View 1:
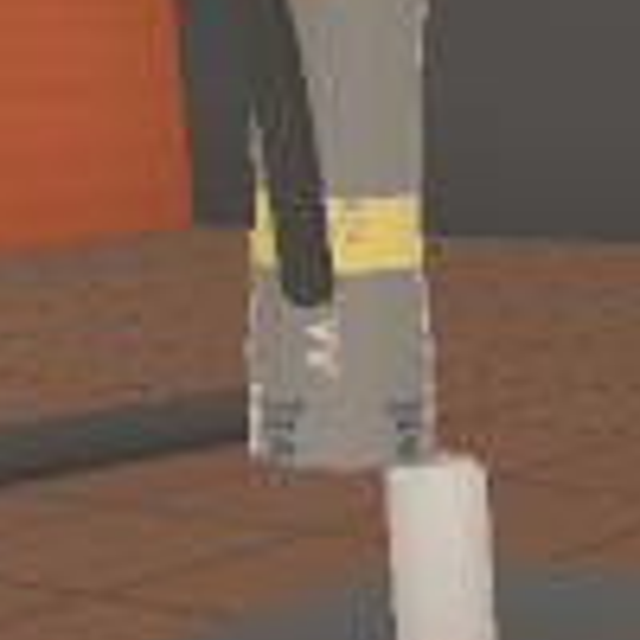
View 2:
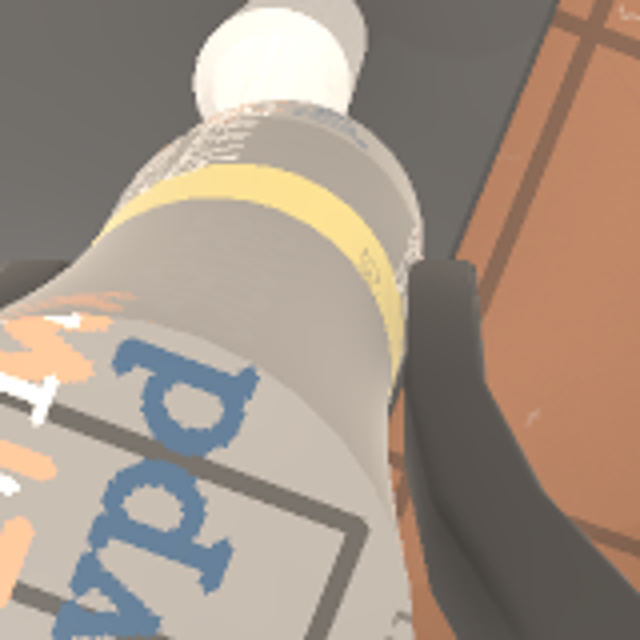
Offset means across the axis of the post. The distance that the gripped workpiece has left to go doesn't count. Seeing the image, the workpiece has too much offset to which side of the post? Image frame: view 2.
The right

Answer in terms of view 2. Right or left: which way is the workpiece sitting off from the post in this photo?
right

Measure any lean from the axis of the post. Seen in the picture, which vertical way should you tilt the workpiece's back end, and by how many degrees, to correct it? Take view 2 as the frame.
Down, 3°

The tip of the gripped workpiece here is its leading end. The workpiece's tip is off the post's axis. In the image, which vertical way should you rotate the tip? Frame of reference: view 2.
Up

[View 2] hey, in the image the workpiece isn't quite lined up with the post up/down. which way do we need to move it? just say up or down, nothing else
up

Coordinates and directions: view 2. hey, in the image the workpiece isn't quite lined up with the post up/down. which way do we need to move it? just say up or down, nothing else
up
